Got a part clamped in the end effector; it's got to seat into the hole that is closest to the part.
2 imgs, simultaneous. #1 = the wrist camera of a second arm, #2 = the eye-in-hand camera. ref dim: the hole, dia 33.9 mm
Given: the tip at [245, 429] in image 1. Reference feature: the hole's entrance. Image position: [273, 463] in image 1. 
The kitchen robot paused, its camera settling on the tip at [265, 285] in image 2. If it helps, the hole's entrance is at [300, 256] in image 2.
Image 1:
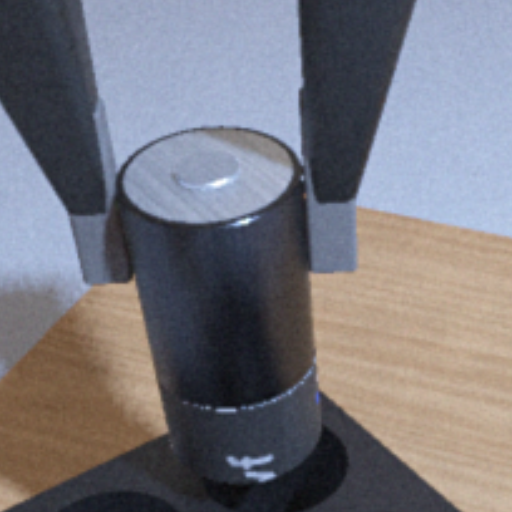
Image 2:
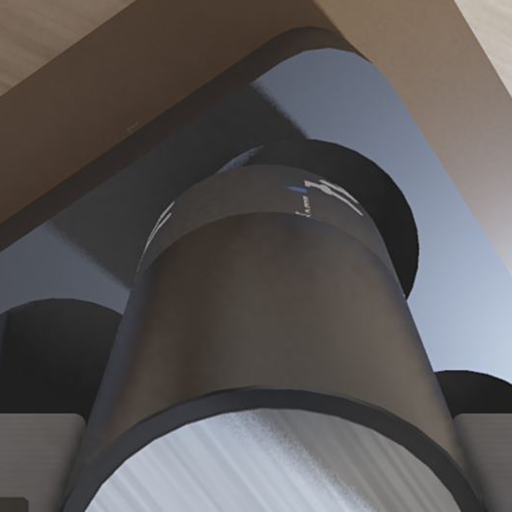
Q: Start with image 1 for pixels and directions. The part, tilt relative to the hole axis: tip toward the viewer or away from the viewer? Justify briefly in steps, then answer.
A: If it were straight, the part would be seen about 50° from end-on
It's seen about 47° from end-on
Its back end leans 50 - 47 = 3° toward the viewer, so its tip points away from the viewer
=> away
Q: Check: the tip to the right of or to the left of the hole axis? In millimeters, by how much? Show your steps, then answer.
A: Tip at [245, 429], hole at [273, 463]
Gap along the axis ≈ 10.8 mm
Pushed straight in, it lands at [250, 466]
Its miss has a component of 23.2 px to the left
Scale that way ≈ 4.46 px/mm
Offset = 23.2 / 4.46 = 5.2 mm
=> left, 5.2 mm
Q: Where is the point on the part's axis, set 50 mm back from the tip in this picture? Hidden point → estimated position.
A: [216, 228]
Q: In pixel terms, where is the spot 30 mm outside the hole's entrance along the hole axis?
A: [261, 355]
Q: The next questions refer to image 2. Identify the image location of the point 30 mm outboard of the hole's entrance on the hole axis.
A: [314, 336]
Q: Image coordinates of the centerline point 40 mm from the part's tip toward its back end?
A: [268, 441]
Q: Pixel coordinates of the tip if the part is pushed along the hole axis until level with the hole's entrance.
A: [263, 260]
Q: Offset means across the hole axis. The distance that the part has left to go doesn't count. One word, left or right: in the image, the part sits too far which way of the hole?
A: left
